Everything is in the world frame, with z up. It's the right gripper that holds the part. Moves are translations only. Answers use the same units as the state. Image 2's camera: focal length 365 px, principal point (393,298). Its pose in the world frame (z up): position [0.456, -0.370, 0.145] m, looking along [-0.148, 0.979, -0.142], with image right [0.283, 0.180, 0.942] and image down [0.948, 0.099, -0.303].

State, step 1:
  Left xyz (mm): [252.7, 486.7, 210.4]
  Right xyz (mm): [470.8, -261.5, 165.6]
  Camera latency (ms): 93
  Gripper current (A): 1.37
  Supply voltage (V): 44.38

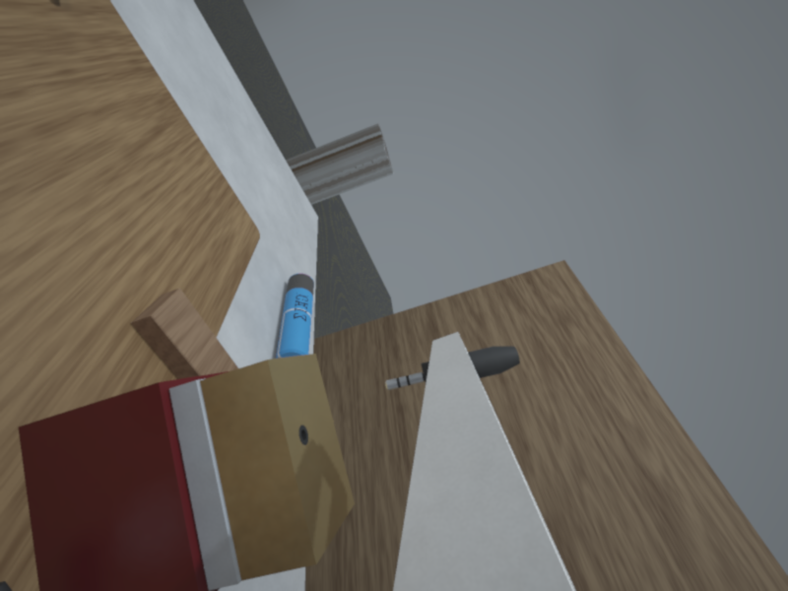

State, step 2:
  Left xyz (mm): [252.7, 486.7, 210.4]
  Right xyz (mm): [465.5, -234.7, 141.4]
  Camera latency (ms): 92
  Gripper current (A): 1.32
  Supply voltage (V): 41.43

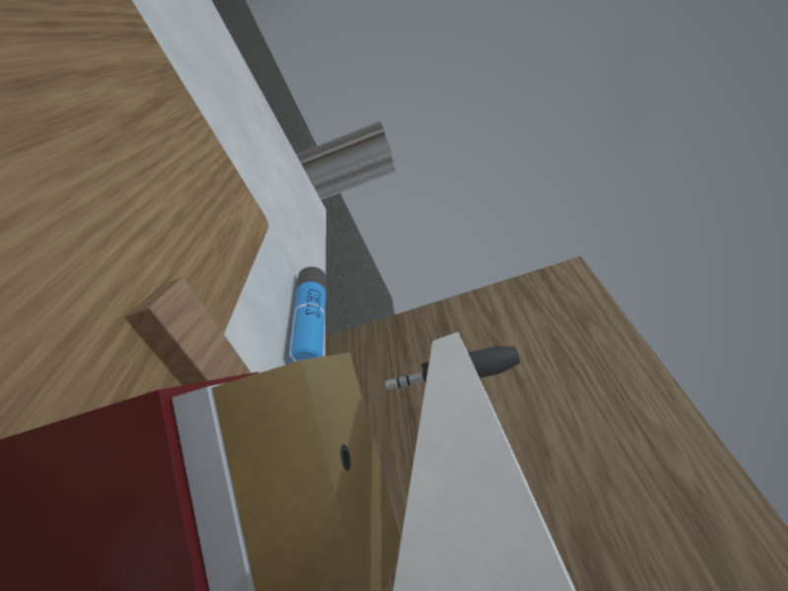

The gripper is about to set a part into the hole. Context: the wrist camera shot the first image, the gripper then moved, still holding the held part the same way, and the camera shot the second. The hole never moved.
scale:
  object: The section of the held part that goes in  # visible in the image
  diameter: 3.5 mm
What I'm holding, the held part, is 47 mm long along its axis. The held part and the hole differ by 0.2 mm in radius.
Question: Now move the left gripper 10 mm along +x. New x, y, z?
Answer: [262.7, 486.7, 210.4]
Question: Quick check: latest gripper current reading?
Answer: 1.32 A
